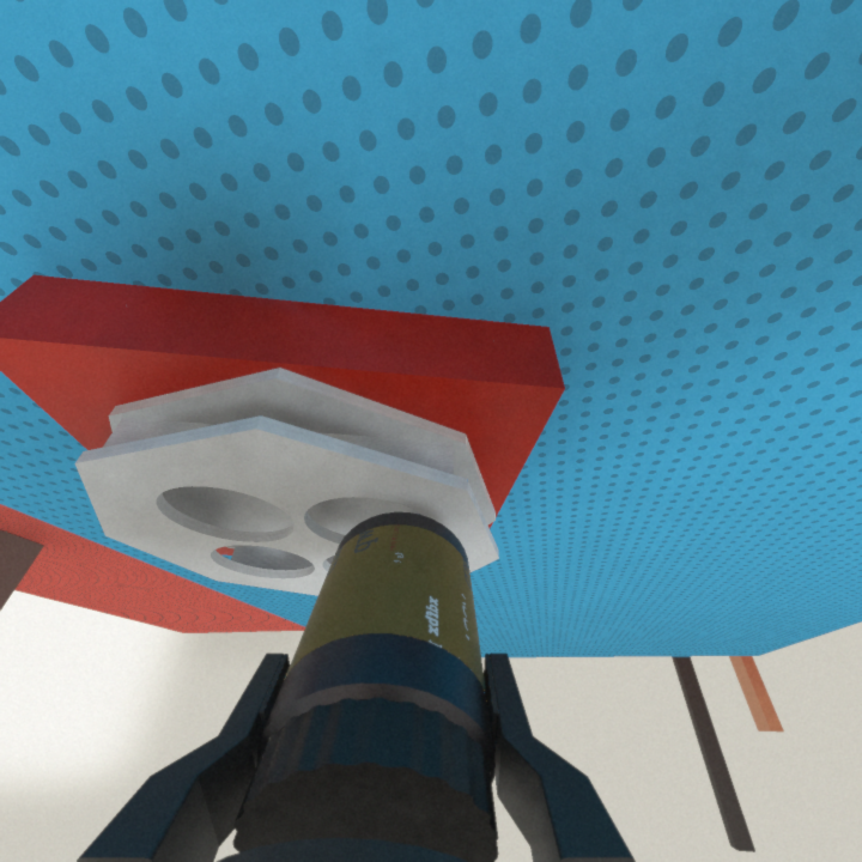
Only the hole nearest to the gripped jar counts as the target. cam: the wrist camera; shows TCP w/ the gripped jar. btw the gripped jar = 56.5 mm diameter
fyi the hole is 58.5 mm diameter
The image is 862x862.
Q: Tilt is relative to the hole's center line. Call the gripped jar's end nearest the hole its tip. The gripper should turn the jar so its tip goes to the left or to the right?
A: So the tip goes to the left.

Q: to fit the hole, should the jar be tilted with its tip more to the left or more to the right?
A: left

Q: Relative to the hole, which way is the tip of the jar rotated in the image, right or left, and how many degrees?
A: Right, 4 degrees

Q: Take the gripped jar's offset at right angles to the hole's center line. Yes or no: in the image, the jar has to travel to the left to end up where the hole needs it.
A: Yes

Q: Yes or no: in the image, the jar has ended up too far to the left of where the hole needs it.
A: No

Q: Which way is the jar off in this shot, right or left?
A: It's off to the right.

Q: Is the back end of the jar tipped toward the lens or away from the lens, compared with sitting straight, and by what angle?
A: Toward the lens, 34°

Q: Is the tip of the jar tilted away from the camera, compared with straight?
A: Yes

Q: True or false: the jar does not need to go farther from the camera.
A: False

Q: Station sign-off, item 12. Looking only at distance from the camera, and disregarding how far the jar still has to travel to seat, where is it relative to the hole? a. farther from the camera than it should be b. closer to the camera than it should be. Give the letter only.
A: b

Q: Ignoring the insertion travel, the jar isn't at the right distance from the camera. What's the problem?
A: It's too close to the camera.
